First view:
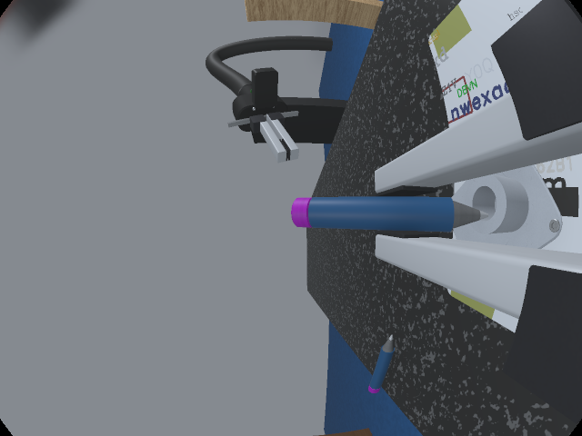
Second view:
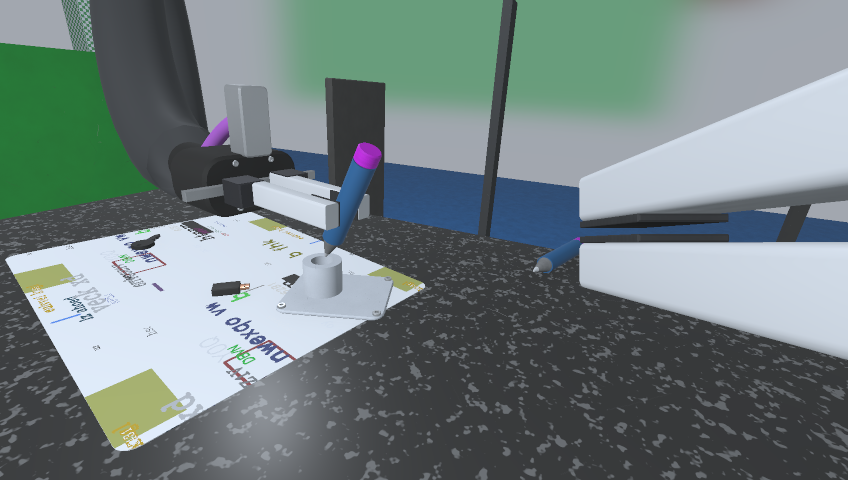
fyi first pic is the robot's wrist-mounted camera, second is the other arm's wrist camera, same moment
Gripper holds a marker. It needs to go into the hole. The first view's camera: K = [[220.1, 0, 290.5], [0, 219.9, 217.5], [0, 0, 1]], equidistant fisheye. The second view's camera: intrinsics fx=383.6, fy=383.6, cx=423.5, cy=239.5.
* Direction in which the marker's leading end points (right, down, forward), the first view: [0.89, 0.02, -0.46]
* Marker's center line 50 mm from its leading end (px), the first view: (397, 213)
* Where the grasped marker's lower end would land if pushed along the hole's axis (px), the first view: (488, 215)
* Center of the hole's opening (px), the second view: (322, 260)
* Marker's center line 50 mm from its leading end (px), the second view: (344, 211)
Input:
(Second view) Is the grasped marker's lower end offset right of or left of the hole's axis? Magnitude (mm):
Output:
Right, 2.6 mm
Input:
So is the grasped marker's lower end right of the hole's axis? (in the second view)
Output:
Yes
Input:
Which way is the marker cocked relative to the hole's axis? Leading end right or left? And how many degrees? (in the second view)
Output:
Left, 17 degrees
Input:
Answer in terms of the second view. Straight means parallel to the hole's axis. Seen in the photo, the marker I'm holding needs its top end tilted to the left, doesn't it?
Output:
Yes
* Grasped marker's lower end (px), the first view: (487, 215)
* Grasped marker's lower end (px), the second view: (325, 256)
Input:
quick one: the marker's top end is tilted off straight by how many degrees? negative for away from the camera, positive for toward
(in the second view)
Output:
+23°
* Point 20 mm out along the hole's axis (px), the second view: (321, 237)
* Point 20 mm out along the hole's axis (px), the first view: (459, 202)
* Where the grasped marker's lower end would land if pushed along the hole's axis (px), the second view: (325, 256)
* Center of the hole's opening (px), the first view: (483, 203)
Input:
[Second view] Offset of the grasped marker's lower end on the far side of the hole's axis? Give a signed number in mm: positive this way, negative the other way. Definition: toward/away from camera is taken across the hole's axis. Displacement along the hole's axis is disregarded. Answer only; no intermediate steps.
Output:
6.3
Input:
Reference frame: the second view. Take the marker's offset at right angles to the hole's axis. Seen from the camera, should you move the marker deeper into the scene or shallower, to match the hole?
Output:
Shallower
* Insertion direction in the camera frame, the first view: [1.00, 0.00, 0.02]
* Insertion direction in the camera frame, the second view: [-0.05, 0.93, 0.36]
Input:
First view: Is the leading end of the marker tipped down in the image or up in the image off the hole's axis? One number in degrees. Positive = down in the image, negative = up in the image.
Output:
0
